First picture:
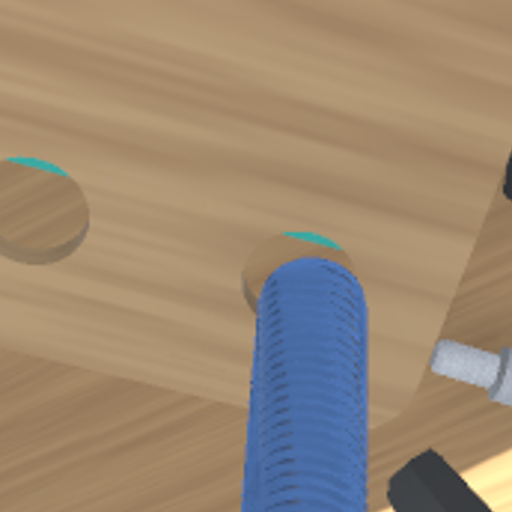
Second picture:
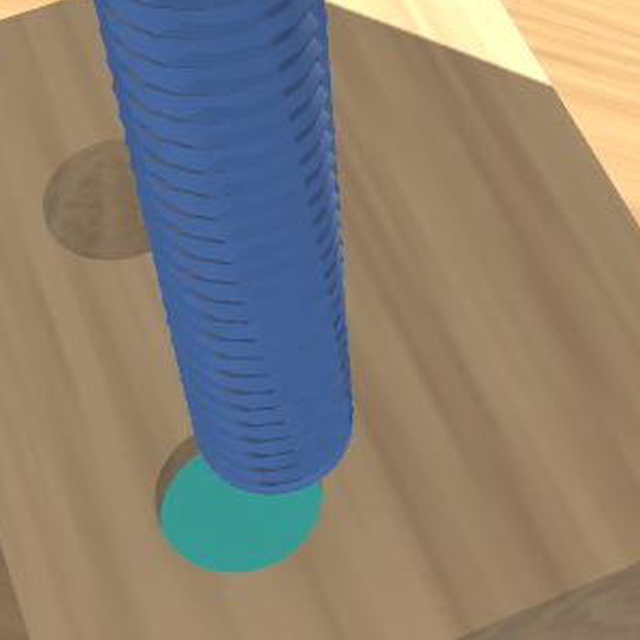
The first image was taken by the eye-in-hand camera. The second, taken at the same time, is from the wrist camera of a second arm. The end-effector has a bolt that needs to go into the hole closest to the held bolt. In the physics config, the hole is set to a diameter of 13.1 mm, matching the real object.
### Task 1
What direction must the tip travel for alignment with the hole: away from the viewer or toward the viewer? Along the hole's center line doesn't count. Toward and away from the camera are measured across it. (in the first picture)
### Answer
Away

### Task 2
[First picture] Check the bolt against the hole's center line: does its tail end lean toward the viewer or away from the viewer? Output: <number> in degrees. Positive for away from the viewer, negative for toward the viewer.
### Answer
-1.1

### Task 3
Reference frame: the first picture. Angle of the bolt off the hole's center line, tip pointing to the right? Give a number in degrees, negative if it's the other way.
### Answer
0.9

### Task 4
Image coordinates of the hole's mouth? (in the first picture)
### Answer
[299, 283]

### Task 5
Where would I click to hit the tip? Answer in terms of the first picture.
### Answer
[312, 303]

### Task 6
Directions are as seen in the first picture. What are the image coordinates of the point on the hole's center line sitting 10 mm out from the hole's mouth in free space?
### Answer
[298, 331]

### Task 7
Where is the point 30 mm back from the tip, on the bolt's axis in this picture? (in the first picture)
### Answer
[306, 467]

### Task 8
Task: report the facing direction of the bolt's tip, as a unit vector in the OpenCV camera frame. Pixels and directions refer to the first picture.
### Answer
[0.01, -0.69, 0.72]

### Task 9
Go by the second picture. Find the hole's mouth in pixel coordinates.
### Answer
[238, 493]

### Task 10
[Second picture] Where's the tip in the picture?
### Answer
[274, 425]

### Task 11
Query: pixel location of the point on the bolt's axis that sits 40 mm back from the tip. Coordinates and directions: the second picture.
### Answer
[220, 65]

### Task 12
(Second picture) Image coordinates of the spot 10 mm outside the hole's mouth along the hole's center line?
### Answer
[225, 433]

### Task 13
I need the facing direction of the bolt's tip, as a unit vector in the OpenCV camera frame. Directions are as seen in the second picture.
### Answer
[0.02, 0.59, 0.81]

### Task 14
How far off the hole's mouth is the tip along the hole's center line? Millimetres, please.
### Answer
10 mm

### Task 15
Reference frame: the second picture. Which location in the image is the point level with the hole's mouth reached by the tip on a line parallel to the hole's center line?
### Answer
[284, 483]

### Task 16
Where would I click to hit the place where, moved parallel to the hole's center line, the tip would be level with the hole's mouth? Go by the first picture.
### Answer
[313, 257]

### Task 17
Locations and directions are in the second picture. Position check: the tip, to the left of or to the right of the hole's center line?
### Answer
Right

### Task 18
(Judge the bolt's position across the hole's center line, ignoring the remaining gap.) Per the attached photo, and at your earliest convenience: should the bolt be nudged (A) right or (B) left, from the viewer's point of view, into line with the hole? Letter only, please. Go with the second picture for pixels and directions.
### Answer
B
